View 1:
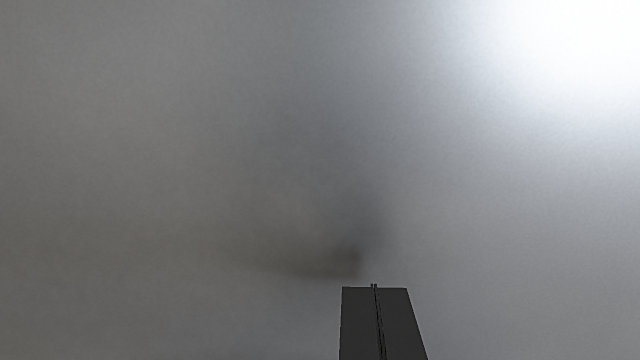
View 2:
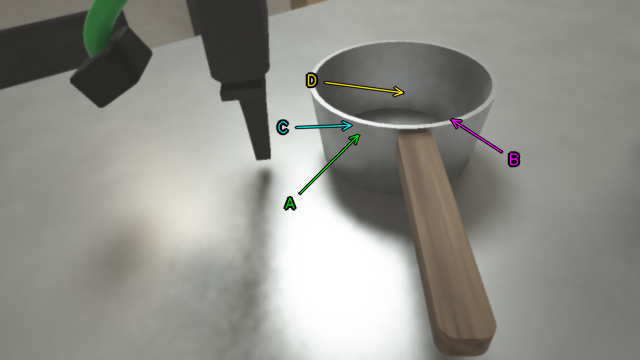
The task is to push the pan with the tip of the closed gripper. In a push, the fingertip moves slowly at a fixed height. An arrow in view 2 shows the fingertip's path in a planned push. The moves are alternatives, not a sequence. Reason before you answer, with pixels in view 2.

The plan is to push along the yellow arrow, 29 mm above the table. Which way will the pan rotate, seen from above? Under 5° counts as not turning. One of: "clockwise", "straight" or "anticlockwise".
Center of mass: (398, 128)
Path: (325, 82) to (402, 92)
Looking along the push, its line passes 48 mm left of the center of mass.
Pushing on the left turns it clockwise.
Answer: clockwise

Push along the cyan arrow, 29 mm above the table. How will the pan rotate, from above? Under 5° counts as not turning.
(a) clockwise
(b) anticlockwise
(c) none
Center of mass: (398, 128)
Path: (296, 127) to (350, 125)
The line of the push goes through the center of mass.
That leaves almost no lever to turn it.
Answer: c
